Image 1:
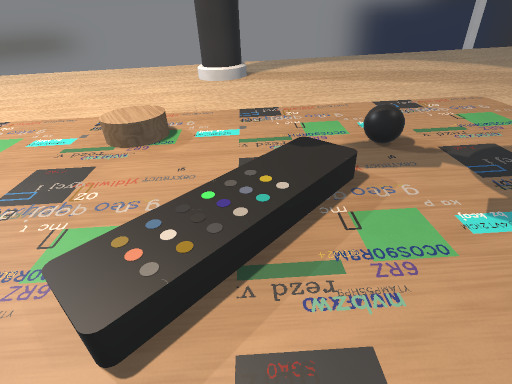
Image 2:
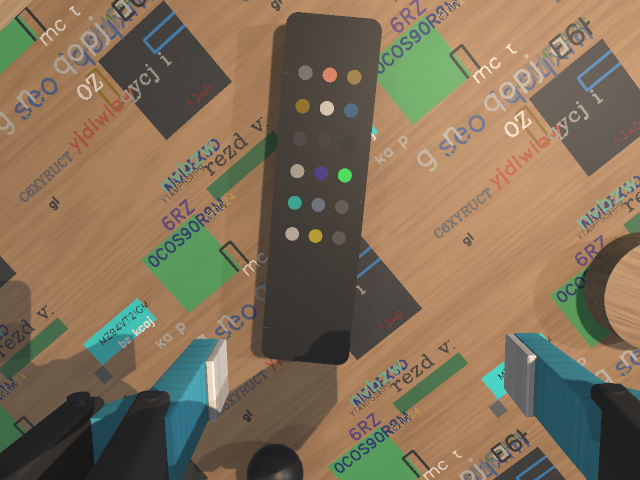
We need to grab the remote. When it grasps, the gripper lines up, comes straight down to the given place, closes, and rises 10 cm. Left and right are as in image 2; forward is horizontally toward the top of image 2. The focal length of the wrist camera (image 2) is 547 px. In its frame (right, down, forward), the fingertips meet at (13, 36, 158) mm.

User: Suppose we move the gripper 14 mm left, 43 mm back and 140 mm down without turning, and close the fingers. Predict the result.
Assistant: It's held firmly, and lifts cleanly.

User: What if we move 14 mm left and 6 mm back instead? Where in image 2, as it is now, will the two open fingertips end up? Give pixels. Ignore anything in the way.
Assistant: (180, 385) and (455, 380)

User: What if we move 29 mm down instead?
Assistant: (243, 333) and (476, 329)

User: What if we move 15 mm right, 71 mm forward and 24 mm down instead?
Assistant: (284, 122) and (540, 116)

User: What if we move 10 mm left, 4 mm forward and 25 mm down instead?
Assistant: (210, 325) and (449, 321)

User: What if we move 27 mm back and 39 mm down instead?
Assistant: (248, 396) and (466, 392)

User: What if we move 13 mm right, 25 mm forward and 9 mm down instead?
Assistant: (274, 274) and (543, 269)
